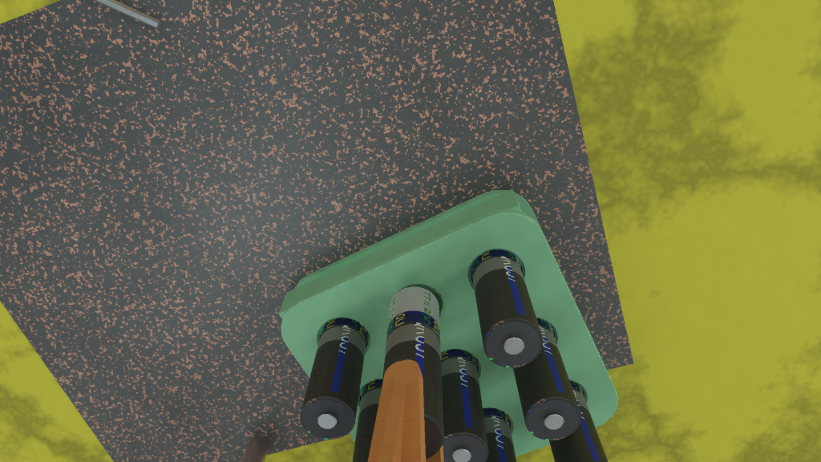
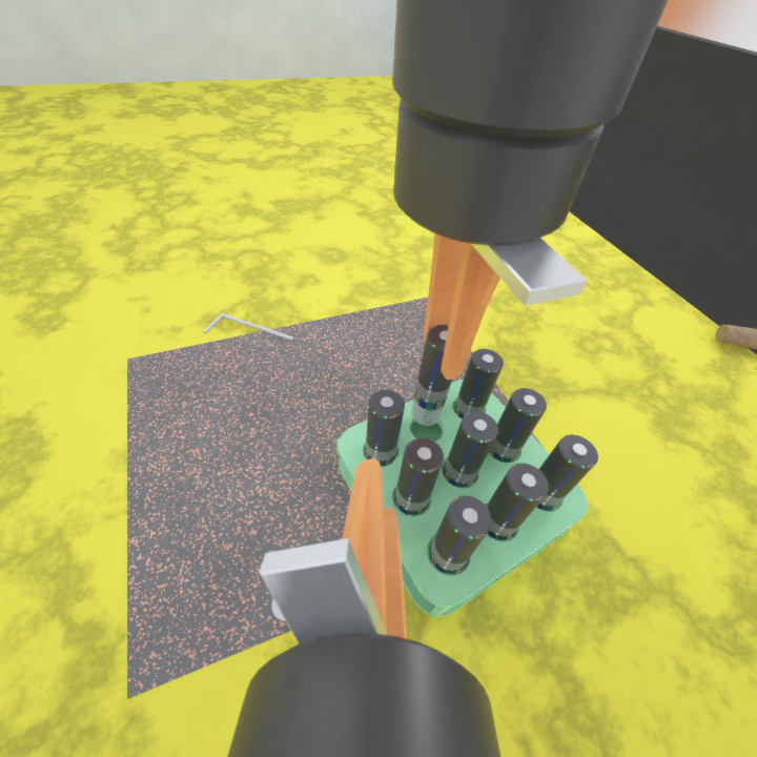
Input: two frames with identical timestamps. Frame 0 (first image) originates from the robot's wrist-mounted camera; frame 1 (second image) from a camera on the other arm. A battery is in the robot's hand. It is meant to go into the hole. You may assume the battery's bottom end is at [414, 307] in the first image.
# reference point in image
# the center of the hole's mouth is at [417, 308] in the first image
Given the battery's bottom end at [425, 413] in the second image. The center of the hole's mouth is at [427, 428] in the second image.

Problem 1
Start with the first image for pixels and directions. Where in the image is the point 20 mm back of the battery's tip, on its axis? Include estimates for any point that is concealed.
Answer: [413, 339]

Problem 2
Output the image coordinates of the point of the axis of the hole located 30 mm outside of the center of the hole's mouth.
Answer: [417, 354]

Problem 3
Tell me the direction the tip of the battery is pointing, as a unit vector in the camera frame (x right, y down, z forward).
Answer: [0.02, -0.44, 0.90]

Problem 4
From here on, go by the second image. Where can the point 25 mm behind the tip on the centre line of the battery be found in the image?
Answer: [432, 387]

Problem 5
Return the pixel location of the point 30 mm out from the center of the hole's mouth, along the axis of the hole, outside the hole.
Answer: [435, 397]

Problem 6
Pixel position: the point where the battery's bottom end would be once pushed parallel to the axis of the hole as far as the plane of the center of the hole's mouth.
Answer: [423, 420]

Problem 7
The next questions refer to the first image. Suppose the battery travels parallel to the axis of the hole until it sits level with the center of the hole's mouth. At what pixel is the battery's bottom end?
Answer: [414, 296]

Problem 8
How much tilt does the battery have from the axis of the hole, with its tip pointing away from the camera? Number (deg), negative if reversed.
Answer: -2

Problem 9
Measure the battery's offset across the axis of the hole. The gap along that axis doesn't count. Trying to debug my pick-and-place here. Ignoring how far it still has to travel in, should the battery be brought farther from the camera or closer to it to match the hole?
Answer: Farther

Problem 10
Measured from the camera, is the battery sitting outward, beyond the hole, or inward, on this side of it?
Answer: Inward

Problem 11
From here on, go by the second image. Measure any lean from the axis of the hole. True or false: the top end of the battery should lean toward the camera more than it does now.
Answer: False

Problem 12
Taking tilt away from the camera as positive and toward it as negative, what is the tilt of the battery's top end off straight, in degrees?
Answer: -2°

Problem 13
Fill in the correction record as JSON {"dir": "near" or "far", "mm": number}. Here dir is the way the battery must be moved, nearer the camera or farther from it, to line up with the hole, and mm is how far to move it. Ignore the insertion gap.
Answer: {"dir": "near", "mm": 4.6}

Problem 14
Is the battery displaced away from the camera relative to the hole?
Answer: Yes
